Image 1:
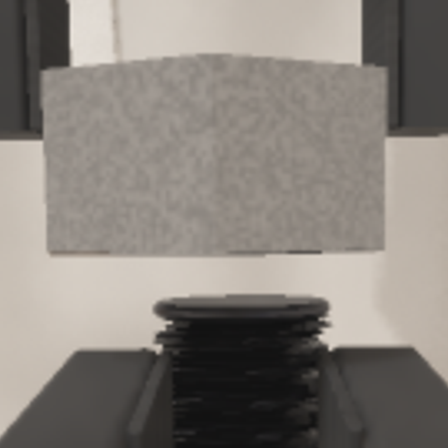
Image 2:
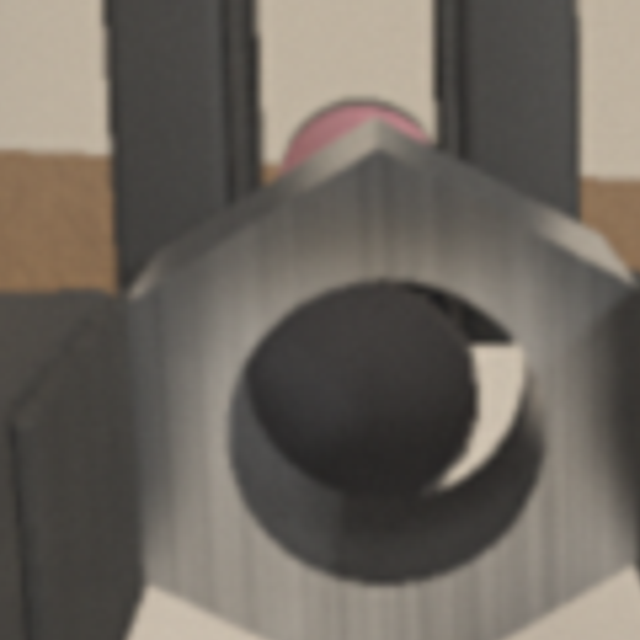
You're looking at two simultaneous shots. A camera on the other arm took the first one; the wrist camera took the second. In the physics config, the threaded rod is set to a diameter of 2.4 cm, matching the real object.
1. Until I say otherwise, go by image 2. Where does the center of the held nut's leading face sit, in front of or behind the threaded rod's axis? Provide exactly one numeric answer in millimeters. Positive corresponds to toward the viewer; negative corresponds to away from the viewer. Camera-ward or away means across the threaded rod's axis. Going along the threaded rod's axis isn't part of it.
5.0
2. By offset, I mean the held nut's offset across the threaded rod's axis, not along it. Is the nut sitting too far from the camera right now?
No
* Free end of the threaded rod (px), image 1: [241, 300]
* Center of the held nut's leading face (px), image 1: [218, 251]
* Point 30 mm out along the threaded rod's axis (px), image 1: [238, 60]
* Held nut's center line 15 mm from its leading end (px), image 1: [216, 127]
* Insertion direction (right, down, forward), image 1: [0.01, 0.99, 0.12]
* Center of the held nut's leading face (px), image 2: [384, 366]
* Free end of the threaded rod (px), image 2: [354, 400]
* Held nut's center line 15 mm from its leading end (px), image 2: [386, 415]
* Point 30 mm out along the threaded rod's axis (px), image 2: [351, 512]
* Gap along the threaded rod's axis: 6.4 mm
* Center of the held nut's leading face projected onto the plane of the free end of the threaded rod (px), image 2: [383, 348]
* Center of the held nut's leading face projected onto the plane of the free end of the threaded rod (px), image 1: [219, 303]
